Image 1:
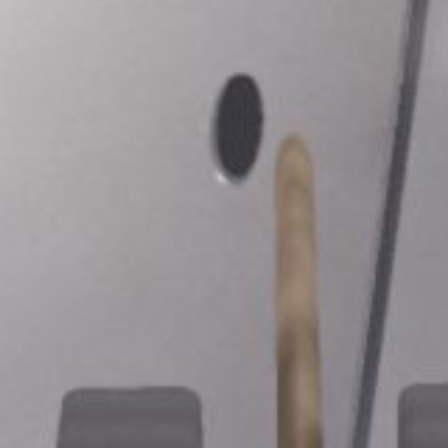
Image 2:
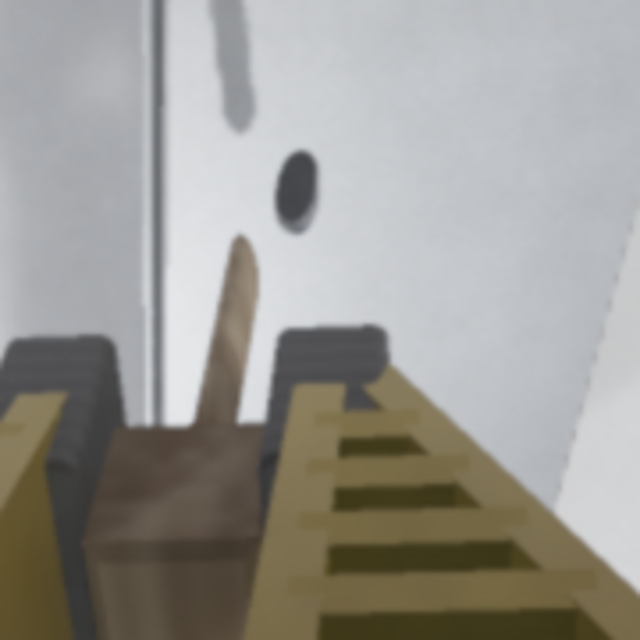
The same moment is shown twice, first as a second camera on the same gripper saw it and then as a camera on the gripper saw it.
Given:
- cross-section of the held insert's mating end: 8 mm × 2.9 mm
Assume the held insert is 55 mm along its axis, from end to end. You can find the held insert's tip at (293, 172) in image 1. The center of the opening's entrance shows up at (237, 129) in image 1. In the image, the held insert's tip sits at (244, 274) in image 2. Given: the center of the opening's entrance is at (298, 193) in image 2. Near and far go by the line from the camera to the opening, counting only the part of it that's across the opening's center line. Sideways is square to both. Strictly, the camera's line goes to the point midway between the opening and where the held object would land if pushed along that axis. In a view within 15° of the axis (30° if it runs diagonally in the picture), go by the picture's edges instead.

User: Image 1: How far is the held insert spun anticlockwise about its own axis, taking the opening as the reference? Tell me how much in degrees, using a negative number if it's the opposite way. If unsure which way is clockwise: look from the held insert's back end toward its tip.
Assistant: 7
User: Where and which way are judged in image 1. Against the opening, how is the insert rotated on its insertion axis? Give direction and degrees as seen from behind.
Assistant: Anticlockwise 7°
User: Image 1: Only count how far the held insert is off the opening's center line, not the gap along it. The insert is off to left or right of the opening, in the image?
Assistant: Right
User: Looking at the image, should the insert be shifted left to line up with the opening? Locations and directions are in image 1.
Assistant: Yes
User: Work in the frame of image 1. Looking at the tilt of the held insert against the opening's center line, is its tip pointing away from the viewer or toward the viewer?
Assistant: Toward
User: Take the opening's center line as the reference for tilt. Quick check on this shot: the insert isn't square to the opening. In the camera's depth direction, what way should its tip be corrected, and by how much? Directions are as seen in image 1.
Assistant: Away from the camera, 11°
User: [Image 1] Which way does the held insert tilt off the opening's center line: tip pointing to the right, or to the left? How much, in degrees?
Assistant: Left, 17°
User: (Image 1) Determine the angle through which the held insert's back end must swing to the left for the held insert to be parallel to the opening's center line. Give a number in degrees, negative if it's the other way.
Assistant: 17
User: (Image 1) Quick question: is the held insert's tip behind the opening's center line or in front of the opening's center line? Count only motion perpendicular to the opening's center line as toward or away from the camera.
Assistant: In front
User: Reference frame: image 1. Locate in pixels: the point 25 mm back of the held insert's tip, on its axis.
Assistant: (299, 404)
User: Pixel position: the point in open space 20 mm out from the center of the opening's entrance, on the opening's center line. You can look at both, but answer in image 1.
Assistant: (183, 210)
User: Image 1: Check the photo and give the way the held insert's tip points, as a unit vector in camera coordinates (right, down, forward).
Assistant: [0.02, -0.47, 0.88]
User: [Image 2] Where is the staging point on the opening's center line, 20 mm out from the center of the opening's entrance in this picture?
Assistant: (330, 339)
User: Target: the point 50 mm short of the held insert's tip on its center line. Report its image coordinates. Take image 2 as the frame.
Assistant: (187, 577)
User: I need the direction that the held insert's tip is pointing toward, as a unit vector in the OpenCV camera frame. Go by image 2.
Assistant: [0.05, -0.60, 0.80]
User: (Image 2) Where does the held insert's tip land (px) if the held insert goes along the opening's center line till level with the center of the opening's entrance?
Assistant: (230, 202)
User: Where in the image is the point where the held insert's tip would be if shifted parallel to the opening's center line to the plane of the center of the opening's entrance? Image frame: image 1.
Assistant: (314, 133)
